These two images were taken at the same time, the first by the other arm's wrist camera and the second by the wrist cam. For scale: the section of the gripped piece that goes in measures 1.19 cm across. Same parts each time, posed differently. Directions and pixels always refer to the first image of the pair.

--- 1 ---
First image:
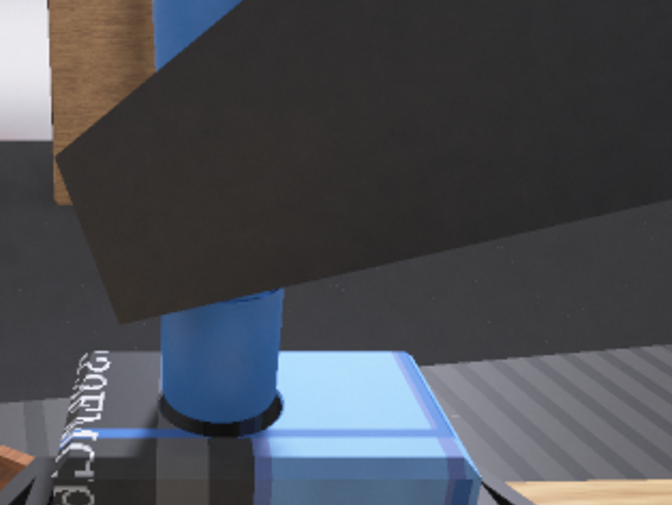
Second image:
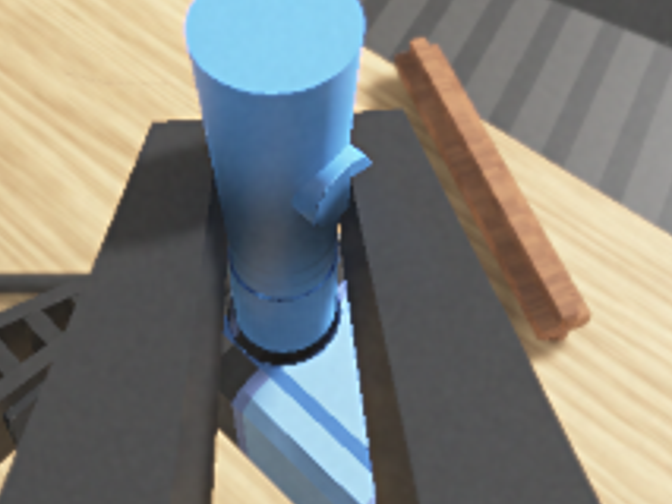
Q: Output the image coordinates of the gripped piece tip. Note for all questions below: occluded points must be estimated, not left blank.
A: (218, 392)
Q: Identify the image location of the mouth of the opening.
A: (220, 401)

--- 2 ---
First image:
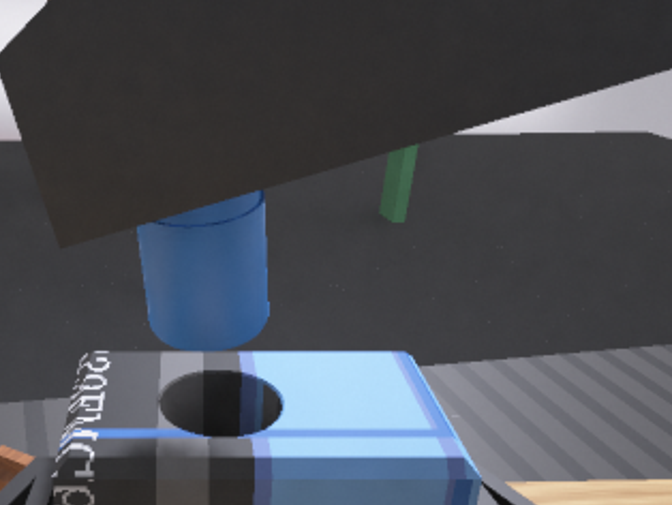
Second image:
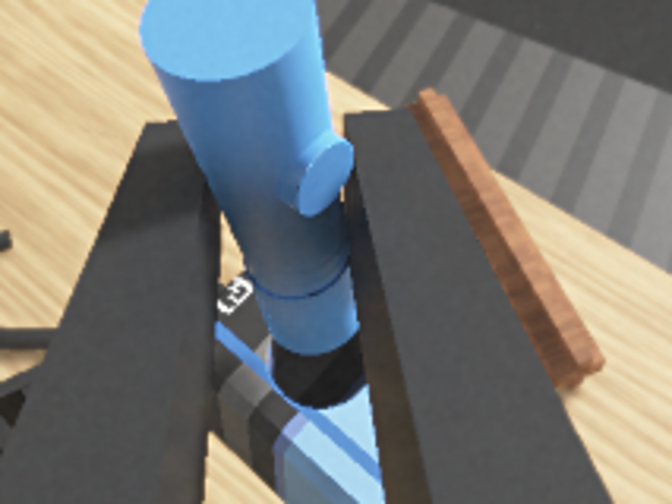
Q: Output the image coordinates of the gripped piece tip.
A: (208, 319)
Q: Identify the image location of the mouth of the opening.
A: (220, 401)

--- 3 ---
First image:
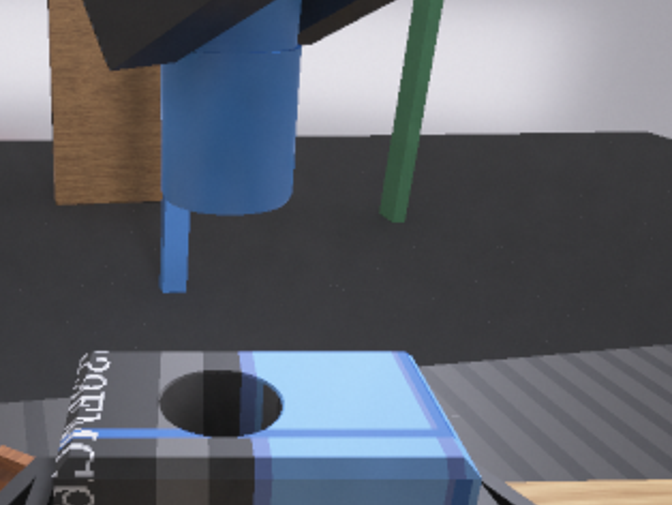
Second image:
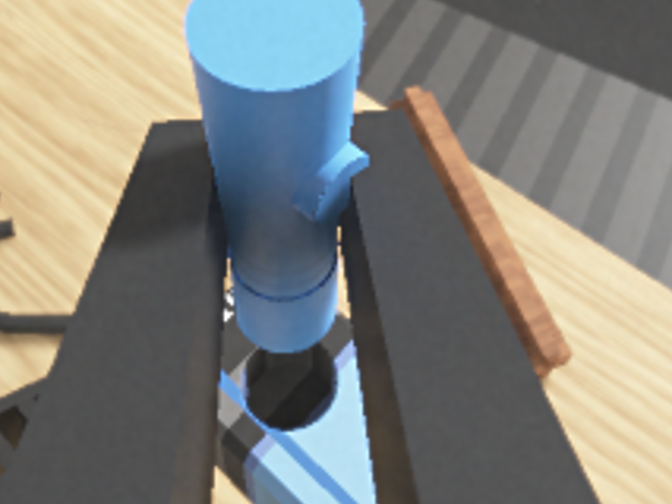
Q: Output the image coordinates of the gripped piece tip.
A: (226, 196)
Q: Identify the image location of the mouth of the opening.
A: (220, 401)

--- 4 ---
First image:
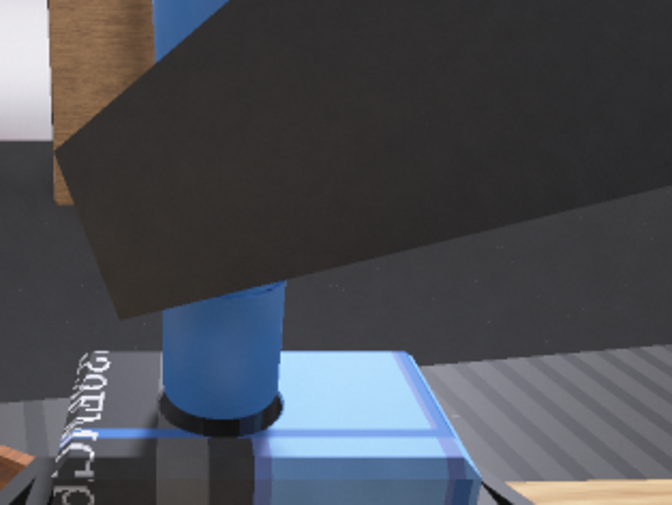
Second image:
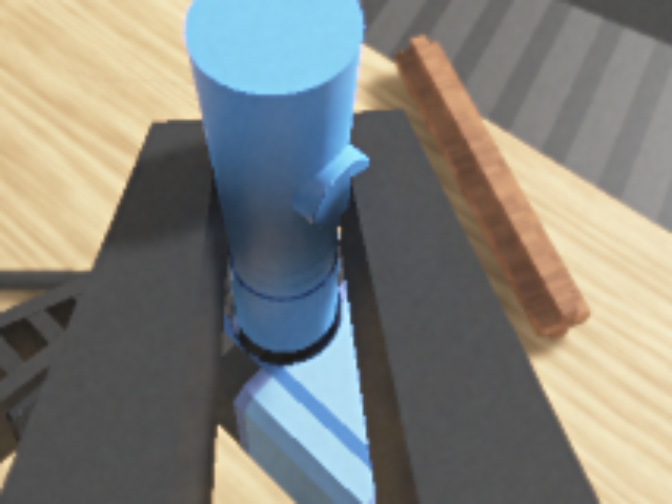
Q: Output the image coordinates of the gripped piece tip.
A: (220, 389)
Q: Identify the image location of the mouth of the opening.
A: (220, 401)
